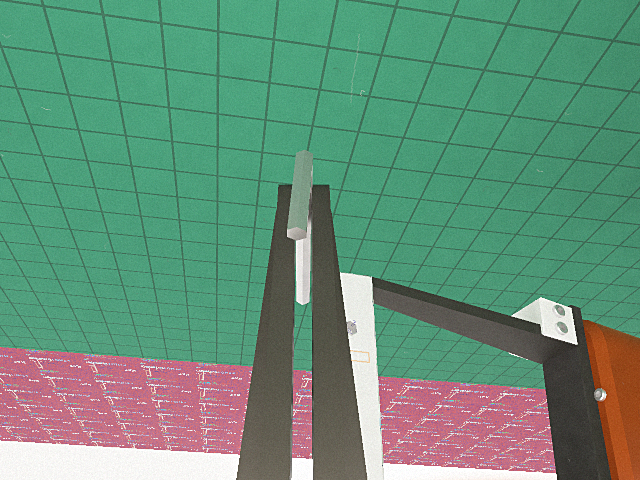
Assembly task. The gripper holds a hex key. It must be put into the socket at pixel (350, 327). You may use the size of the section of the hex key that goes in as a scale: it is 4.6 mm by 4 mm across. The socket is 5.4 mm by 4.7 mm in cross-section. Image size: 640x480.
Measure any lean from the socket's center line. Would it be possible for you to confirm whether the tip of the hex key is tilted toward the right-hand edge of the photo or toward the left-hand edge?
It is tilted toward the right-hand edge.
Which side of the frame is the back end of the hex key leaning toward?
Left
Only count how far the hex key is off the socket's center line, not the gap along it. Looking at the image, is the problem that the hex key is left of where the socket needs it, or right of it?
It's left of it.
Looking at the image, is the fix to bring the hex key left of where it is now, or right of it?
The fix is to bring it right.
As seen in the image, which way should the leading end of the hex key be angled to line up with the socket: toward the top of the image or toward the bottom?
top
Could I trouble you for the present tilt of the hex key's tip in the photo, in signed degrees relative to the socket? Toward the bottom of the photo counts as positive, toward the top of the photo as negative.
+4°
